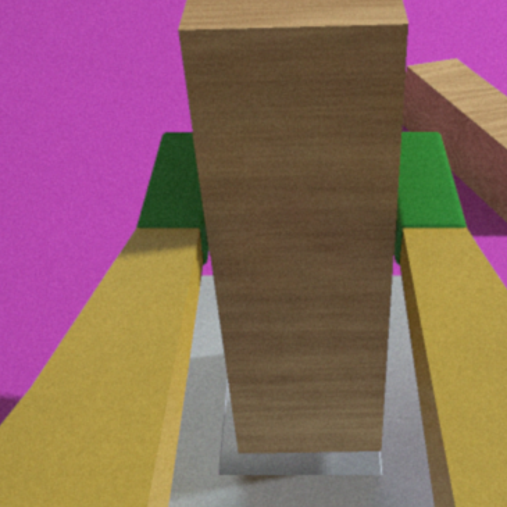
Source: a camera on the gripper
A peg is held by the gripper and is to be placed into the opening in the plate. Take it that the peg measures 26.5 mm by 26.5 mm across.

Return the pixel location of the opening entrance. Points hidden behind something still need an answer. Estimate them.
[300, 406]
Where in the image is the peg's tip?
[309, 392]
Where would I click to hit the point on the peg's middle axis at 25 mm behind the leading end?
[305, 306]
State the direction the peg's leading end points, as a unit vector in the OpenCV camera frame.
[0.03, 0.79, 0.61]
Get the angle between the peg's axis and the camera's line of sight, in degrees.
36 deg
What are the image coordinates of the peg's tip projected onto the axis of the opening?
[300, 397]
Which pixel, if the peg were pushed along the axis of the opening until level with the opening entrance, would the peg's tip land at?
[308, 401]
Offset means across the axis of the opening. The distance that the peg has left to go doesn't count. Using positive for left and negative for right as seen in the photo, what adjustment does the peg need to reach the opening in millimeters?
+1.7 mm
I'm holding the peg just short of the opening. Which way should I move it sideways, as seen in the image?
Left.
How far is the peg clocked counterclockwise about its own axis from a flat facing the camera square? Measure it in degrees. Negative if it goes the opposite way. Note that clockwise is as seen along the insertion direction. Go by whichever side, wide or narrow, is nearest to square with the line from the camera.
-1
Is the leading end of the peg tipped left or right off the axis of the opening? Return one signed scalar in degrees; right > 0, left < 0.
+2
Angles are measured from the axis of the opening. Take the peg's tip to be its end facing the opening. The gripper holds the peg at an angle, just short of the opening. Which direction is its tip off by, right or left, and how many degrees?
Right, 2 degrees
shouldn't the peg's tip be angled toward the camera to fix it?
yes
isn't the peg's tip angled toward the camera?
no
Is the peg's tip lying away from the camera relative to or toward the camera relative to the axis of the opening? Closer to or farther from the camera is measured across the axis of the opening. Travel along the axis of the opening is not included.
away
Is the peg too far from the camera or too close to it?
Too far from the camera, by 1.2 mm.
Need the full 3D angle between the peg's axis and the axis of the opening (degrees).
2 deg
